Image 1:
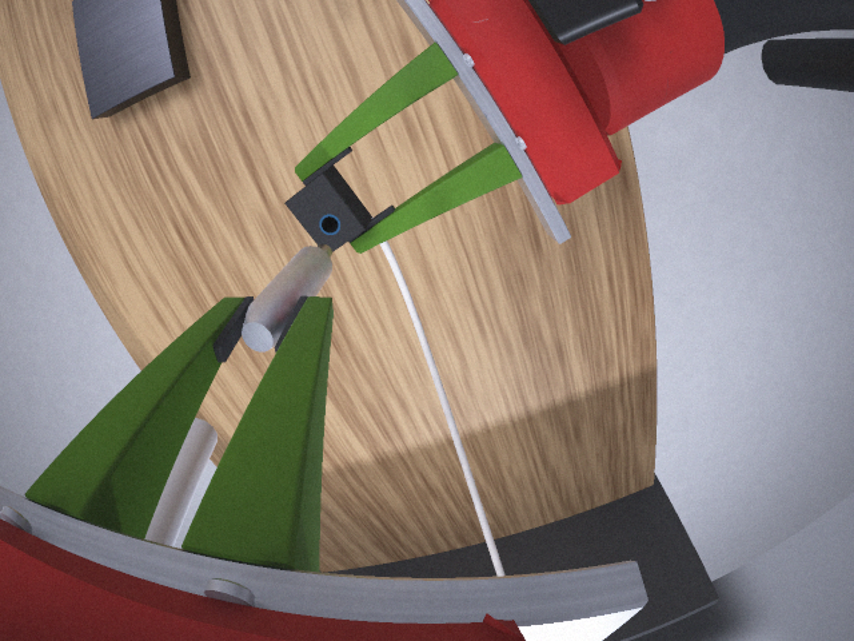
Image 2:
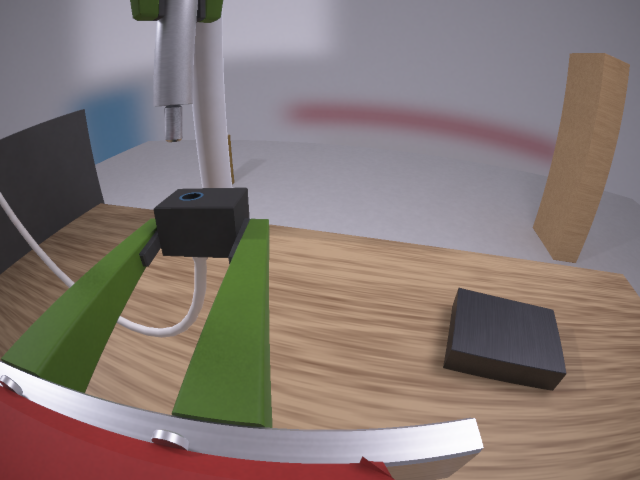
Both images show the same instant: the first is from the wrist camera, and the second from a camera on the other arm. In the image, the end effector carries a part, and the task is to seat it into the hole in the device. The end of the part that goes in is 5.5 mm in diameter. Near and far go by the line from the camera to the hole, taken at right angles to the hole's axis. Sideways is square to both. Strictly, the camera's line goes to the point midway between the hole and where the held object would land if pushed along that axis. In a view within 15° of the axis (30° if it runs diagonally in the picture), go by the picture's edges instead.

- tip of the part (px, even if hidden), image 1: (324, 251)
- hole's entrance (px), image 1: (329, 224)
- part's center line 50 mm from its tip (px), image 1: (258, 335)
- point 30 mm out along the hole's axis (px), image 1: (305, 256)
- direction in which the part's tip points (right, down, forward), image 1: [0.09, -0.51, 0.86]
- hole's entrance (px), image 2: (191, 196)
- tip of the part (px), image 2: (173, 141)
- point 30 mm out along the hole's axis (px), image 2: (182, 98)
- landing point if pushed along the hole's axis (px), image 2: (180, 196)
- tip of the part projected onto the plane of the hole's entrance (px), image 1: (336, 233)
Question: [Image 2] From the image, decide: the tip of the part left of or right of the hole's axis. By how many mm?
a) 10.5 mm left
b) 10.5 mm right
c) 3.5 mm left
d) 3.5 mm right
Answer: c
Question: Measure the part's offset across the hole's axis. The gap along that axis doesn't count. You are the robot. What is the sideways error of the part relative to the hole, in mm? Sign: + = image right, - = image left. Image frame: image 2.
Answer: -3.5 mm
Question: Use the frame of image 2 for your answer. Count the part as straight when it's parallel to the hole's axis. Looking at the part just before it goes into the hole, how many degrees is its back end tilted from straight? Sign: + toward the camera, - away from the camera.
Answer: -2°
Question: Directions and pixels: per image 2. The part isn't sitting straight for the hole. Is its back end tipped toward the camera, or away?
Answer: Away
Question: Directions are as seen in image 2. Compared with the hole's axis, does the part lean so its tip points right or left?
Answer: left
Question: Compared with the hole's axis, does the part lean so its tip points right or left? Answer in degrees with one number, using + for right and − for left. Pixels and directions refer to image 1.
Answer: 4
